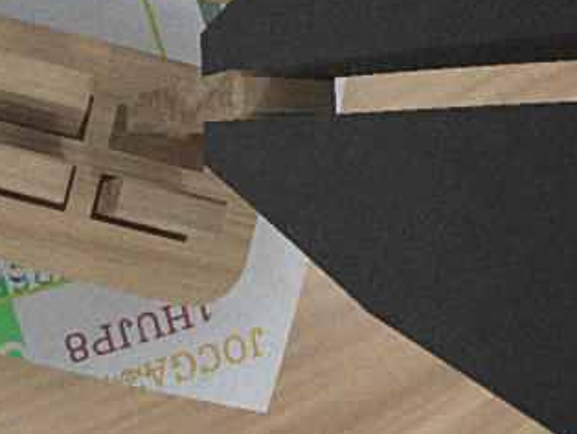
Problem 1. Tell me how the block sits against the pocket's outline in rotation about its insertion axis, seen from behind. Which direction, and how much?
Counterclockwise, 16 degrees
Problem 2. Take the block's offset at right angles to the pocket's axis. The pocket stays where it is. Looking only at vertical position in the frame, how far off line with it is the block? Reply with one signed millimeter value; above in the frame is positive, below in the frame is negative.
+3.0 mm
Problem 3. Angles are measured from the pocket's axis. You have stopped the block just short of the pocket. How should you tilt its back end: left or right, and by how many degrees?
Left, 14°
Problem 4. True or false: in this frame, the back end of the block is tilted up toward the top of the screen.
False
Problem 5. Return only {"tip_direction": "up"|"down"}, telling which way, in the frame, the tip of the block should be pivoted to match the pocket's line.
{"tip_direction": "down"}
